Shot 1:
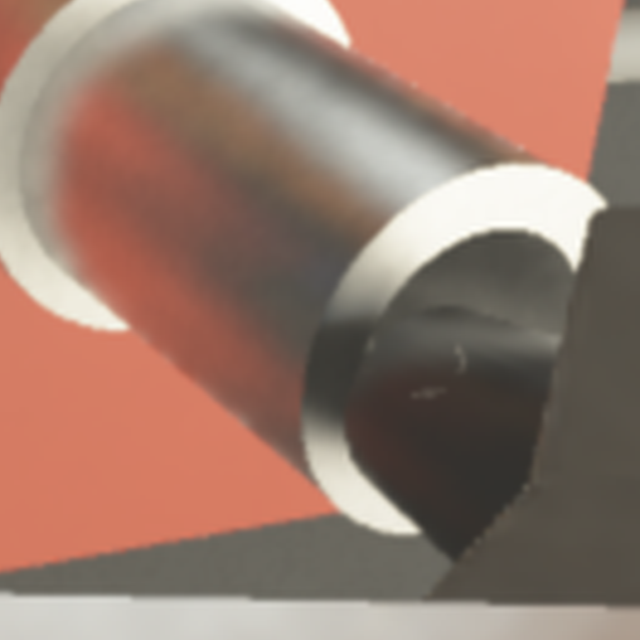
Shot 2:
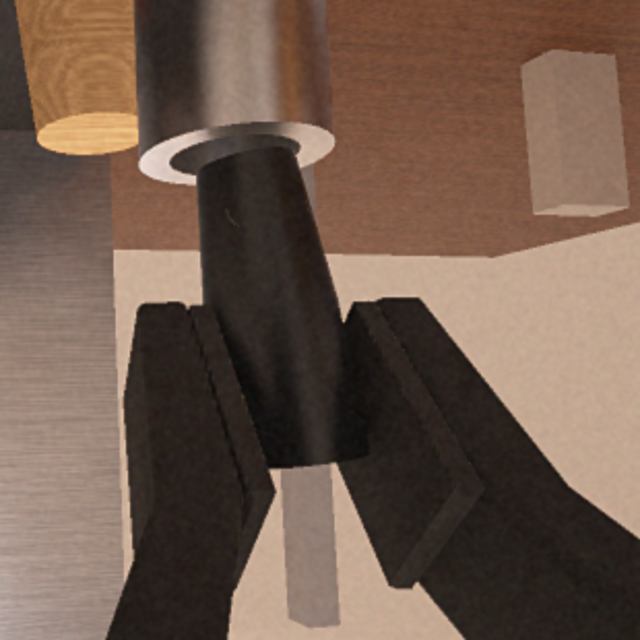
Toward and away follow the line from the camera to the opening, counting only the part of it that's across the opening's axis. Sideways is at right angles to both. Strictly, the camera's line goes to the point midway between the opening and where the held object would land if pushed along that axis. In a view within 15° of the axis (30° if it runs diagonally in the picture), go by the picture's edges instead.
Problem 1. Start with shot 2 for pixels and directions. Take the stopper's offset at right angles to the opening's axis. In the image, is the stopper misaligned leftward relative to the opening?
No
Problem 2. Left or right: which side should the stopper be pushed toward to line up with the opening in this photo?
left
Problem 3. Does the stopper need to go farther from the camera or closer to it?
Farther from the camera, by 3.8 mm.
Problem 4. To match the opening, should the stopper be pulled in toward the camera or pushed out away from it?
Pushed out
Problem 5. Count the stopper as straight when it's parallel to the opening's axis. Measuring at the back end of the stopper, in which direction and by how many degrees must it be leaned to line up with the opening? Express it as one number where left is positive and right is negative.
+6°
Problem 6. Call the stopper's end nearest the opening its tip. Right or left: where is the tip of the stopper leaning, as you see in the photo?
left
